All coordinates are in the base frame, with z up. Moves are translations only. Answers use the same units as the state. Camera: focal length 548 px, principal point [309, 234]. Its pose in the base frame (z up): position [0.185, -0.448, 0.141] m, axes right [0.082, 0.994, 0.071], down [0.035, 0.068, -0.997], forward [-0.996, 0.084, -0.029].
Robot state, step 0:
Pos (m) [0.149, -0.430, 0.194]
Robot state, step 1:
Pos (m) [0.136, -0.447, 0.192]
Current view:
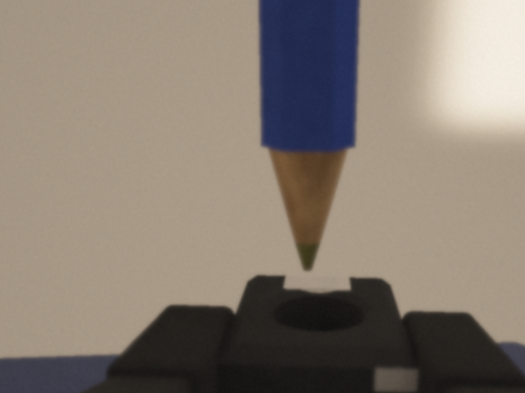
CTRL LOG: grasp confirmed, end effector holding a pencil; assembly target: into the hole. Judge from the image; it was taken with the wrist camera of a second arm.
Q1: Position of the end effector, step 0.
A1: [0.149, -0.430, 0.194]

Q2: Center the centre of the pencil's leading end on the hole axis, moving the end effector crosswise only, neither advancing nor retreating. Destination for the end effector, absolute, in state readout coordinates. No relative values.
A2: [0.131, -0.445, 0.193]

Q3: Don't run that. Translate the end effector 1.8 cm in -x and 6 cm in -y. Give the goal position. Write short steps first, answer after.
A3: Now at [0.136, -0.447, 0.192]
Move by [-0.018, -0.060, 0.000]
x: 0.136 - 0.018 = 0.118
y: -0.447 - 0.060 = -0.507
z: 0.192 + 0.000 = 0.192
So: [0.118, -0.507, 0.192]
